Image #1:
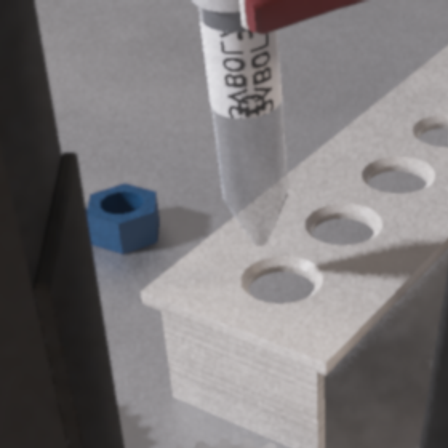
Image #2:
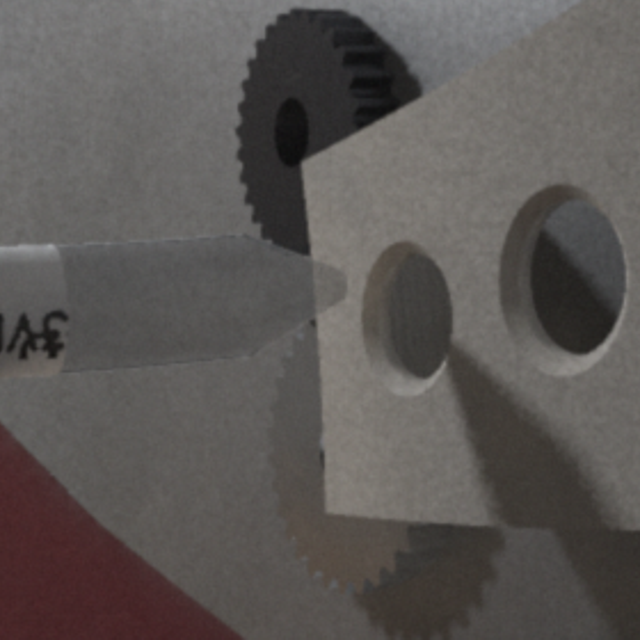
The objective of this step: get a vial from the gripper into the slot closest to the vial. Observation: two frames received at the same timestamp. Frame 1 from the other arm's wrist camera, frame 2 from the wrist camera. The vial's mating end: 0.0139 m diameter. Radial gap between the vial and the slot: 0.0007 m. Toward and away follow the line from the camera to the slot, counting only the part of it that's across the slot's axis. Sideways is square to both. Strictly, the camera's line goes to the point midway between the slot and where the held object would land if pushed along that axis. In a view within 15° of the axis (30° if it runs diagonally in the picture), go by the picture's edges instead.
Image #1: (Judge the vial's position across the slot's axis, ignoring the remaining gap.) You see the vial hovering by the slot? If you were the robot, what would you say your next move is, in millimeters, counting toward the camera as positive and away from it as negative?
+2.5 mm
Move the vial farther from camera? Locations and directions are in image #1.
No
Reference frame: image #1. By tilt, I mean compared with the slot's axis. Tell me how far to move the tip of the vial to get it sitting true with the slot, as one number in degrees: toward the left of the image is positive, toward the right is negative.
2°
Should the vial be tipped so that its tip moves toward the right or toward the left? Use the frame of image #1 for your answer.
Its tip should move toward the left.
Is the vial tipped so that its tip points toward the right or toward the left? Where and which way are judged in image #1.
Its tip points toward the right.
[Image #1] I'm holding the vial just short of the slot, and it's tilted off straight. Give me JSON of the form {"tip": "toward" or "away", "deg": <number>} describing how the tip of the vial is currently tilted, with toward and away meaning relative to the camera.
{"tip": "away", "deg": 4}
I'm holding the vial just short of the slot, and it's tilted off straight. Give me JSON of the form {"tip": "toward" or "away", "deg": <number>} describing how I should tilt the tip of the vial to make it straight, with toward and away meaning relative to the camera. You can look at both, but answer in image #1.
{"tip": "toward", "deg": 4}
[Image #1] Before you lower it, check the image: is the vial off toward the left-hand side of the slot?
Yes
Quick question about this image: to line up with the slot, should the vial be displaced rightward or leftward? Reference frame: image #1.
It should be displaced rightward.
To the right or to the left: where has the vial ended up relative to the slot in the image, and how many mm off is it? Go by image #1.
To the left, 4.2 mm
